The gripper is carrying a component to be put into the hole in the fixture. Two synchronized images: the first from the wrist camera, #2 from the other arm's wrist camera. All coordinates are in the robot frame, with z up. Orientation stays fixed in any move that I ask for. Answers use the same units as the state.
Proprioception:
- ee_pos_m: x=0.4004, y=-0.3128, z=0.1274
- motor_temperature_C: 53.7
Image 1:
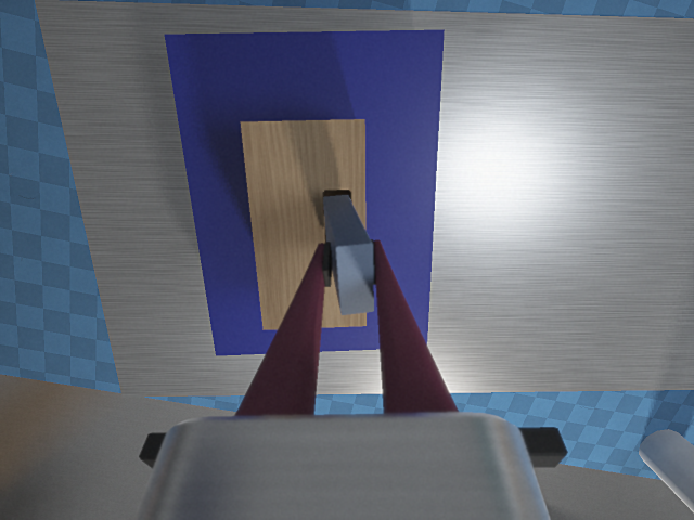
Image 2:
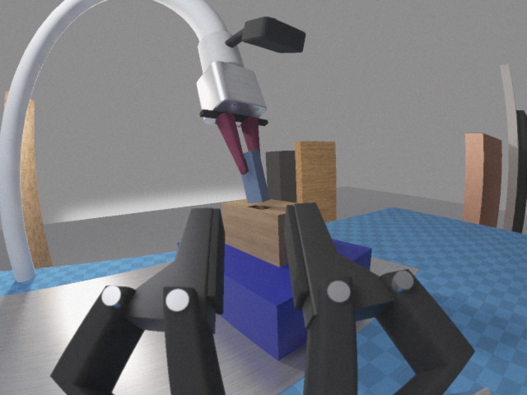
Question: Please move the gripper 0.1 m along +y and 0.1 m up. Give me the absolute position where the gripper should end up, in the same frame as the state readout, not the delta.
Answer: x=0.4004, y=-0.2128, z=0.2274
